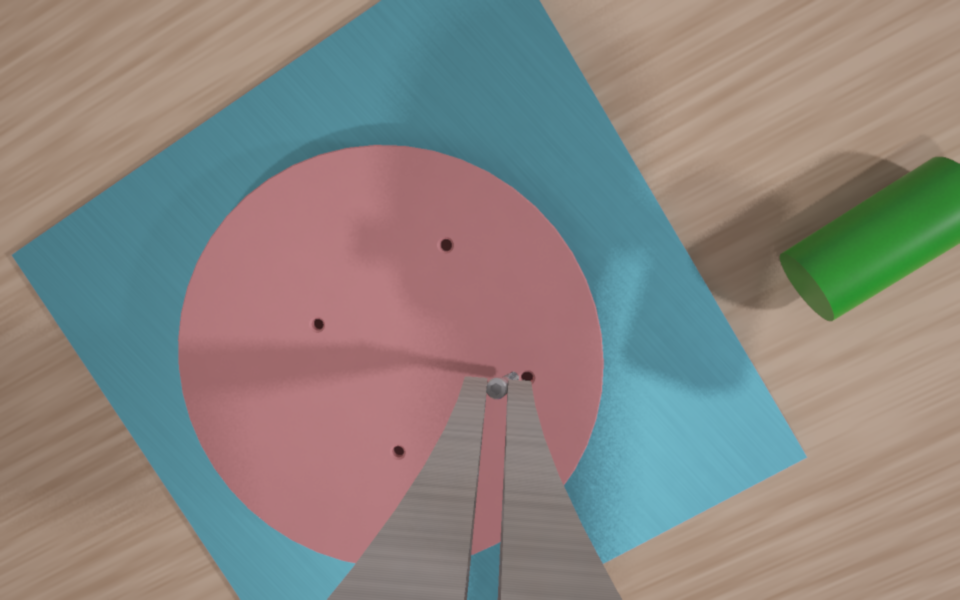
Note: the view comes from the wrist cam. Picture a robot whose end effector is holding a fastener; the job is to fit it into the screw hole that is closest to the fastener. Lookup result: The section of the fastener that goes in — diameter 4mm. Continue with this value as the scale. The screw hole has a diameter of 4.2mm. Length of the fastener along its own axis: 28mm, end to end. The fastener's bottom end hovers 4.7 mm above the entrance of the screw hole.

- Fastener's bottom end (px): (513, 377)
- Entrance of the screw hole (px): (526, 378)
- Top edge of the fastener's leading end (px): (513, 371)
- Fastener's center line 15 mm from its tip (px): (504, 383)
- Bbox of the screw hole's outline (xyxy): [520, 371, 533, 384]
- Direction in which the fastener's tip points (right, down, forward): [0.23, -0.01, 0.97]
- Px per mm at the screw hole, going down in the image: 3.0
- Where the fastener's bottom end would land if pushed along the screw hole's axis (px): (513, 374)

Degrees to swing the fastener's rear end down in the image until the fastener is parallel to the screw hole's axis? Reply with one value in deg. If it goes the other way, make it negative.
7

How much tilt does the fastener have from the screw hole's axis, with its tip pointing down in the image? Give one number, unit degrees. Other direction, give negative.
7

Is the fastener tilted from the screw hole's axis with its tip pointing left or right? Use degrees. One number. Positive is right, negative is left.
8

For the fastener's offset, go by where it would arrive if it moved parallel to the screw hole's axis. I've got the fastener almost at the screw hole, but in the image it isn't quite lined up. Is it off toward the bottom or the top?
top

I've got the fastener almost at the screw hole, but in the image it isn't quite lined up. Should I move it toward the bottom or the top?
bottom

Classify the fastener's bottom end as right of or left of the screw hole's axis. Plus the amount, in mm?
Left, 4.4 mm

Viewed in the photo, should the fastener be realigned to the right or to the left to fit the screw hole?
Right
